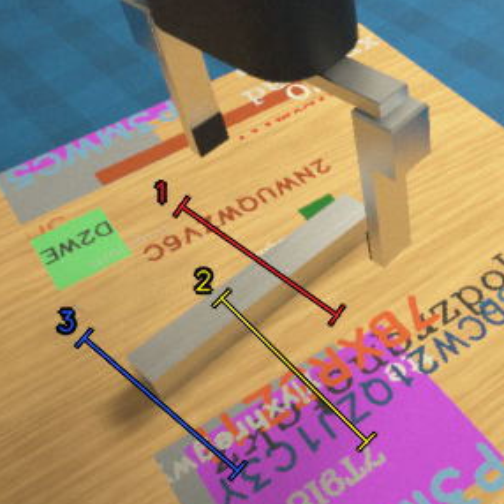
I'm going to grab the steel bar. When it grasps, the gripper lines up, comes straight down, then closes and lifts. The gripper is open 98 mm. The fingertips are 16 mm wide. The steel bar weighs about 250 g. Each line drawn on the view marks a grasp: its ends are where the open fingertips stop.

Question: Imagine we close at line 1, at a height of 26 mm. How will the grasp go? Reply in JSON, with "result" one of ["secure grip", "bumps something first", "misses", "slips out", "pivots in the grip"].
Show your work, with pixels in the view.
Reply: Open fingertips: [181, 206] and [336, 315]
Way in: clear.
Between the pads: nothing. They close 11 mm short of it.
Answer: {"result": "misses"}
